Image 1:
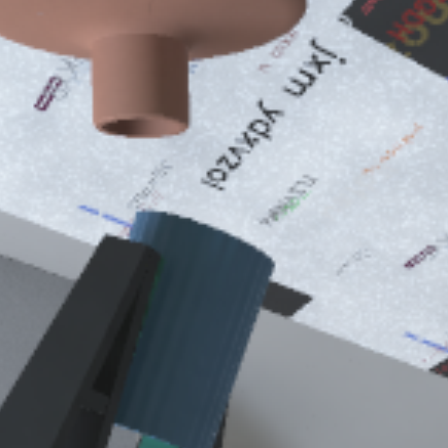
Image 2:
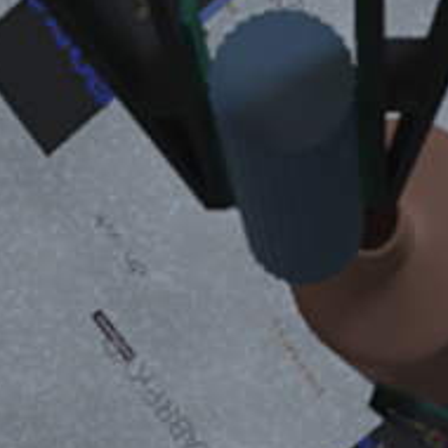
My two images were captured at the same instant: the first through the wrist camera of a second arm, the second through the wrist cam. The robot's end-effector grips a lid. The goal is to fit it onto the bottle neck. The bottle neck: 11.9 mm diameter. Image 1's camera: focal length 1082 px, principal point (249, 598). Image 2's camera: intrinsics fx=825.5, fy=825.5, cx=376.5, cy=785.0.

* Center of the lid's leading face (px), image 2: (304, 226)
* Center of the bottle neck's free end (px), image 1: (142, 128)
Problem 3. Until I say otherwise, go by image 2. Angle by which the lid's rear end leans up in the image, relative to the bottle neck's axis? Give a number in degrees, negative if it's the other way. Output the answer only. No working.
16
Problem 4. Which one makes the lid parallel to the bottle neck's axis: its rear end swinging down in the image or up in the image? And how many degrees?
16° down
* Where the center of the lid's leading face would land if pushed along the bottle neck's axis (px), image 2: (328, 255)
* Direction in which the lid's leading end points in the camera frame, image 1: [0.33, -0.94, -0.10]
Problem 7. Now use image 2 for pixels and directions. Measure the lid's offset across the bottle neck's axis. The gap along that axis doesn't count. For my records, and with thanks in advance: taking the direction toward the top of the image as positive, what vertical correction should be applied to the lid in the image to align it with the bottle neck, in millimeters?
+4.9 mm
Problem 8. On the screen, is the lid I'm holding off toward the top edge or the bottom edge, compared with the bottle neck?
bottom
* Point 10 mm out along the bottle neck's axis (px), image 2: (355, 194)
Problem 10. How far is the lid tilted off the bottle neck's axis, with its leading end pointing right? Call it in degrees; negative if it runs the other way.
-12
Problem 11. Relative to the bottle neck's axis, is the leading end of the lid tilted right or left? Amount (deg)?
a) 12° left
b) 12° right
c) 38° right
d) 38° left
a
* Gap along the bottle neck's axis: 12.8 mm
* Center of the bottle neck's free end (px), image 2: (370, 218)
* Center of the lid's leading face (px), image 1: (205, 240)
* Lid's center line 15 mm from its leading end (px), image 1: (168, 349)
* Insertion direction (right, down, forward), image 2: [0.24, -0.25, 0.94]
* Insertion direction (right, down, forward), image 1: [-0.01, -0.98, -0.20]
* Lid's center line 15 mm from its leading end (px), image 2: (293, 153)
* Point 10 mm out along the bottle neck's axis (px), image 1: (144, 212)
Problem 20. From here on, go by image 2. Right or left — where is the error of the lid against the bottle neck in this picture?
Left
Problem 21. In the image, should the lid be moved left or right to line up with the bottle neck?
Right
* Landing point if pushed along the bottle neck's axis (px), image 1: (203, 136)
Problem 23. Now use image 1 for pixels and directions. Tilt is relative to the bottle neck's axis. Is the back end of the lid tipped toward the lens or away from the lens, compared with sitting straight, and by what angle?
Toward the lens, 4°
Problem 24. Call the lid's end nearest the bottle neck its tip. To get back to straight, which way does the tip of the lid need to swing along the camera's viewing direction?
Toward the camera
